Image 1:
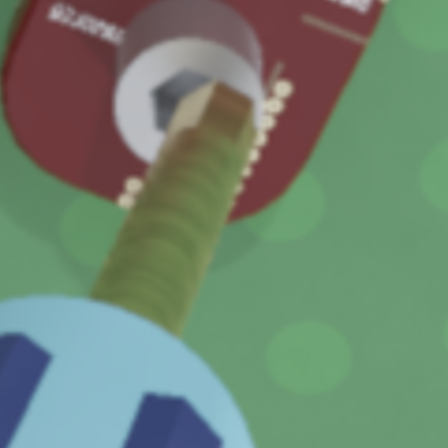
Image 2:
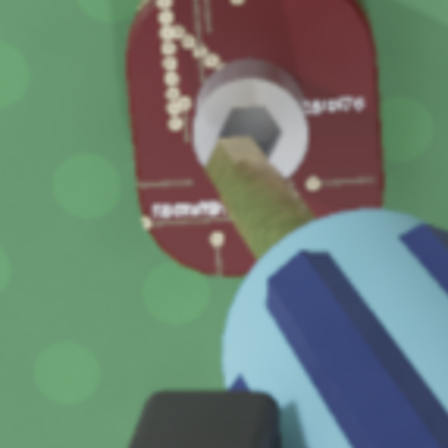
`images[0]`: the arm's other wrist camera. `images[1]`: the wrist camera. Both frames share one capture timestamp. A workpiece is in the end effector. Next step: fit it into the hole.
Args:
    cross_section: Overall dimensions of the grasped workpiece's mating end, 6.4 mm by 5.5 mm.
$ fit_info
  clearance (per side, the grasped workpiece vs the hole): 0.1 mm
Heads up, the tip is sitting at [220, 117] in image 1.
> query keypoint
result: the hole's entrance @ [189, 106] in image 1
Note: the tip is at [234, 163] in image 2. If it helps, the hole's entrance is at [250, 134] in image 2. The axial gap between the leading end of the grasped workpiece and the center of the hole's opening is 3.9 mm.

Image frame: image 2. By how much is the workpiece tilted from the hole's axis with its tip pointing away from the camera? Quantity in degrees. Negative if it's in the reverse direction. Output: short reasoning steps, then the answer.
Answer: Tip at [234, 163]
50 mm back along its center line: [346, 323]
If it were straight, that would be at [226, 341]
The difference has a component of 17.7 px nearer to the camera
At about 12.02 px/mm, that's 17.7 / 12.02 = 1.5 mm
Its rear end leans asin(1.5 / 50) = 2° that way, so its tip points further from the camera
=> 2

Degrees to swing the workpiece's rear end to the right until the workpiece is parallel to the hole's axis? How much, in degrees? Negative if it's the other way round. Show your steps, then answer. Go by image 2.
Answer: Tip at [234, 163]
50 mm back along its center line: [346, 323]
If it were straight, that would be at [226, 341]
The difference has a component of 120.0 px to the right
At about 12.77 px/mm, that's 120.0 / 12.77 = 9.4 mm
Its rear end leans asin(9.4 / 50) = 11° that way, so its tip points to the left
=> -11

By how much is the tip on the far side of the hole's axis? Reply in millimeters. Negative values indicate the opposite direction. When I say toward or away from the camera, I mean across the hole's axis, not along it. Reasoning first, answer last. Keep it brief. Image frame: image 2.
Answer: Image 2: tip at [234, 163], hole at [250, 134]
Image 1: tip at [220, 117], hole at [189, 106]
Let g be the gap along the axis, d the offset away from image 2's camera, and s the offset to the right in image 2
s ≈ -1.5 mm
In image 2 it looks 2.9 mm out along the axis: 0.26 g + 0.96 d + 0.01 s = 2.9
In image 1 it looks 0.8 mm out along the axis: 0.43 g - 0.77 d - 0.47 s = 0.8
Solving: g = 3.8 mm, d = 2.0 mm
=> 2.0
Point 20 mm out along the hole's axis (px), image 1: [193, 228]
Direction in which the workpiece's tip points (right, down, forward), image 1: [0.27, -0.33, 0.90]
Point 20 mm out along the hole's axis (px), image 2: [249, 192]
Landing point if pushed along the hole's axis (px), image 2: [235, 153]
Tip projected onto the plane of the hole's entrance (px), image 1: [219, 95]

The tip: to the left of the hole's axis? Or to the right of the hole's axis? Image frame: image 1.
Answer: Right
